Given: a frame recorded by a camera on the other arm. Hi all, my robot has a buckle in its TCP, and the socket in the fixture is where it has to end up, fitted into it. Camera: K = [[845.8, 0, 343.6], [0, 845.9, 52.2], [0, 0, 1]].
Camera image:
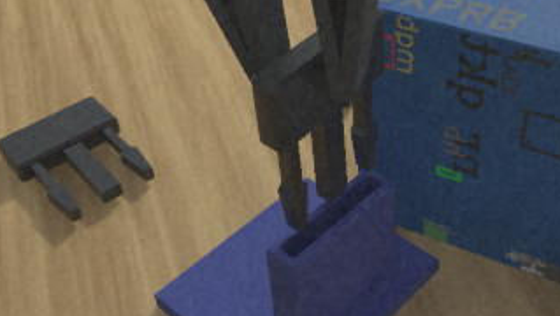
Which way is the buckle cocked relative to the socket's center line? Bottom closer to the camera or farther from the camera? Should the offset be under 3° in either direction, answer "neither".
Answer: neither
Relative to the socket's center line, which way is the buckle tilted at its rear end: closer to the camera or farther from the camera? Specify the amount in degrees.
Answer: closer, 1°
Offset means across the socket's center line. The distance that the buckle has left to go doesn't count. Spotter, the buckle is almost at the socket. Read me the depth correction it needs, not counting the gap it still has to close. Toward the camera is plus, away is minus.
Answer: +4.1 mm
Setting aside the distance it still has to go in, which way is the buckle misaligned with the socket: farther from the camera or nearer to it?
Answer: Farther
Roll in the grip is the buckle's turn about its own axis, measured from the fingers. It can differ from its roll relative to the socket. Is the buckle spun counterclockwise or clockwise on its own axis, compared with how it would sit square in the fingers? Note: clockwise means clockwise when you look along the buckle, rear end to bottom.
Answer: clockwise
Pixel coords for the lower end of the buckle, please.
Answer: (332, 193)
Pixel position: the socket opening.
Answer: (332, 214)
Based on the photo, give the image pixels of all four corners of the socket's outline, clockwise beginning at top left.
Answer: (278, 248), (368, 174), (383, 183), (293, 258)
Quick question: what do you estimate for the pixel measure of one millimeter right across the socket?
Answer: 4.5
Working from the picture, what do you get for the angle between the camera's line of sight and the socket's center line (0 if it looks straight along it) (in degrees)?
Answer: 44°
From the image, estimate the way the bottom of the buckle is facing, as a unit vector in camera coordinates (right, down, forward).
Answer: [0.05, 0.80, 0.60]
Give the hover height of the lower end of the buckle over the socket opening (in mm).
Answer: 2.6 mm
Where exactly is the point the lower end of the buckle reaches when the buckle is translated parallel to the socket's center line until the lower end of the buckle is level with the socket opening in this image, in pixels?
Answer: (333, 201)
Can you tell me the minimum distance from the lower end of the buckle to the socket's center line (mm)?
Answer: 4.1 mm
